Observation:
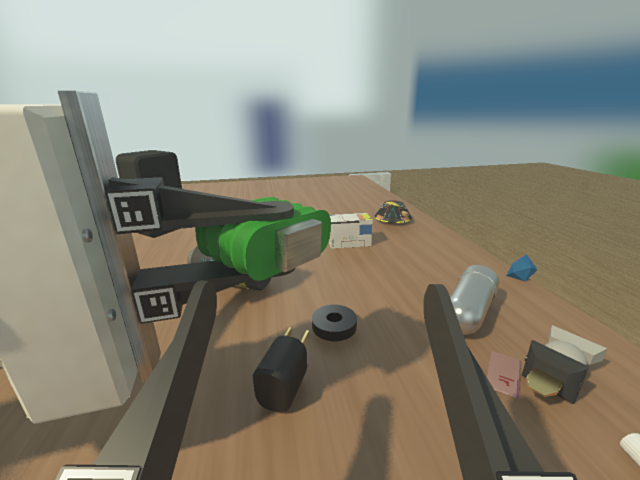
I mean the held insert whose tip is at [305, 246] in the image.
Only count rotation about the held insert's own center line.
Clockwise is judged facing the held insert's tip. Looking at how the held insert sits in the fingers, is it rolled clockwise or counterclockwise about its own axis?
clockwise

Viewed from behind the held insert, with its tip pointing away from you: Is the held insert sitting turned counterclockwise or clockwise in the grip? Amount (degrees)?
counterclockwise, 3.5 degrees

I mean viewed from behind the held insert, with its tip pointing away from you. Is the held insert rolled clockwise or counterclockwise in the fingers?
counterclockwise

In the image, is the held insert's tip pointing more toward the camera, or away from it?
toward
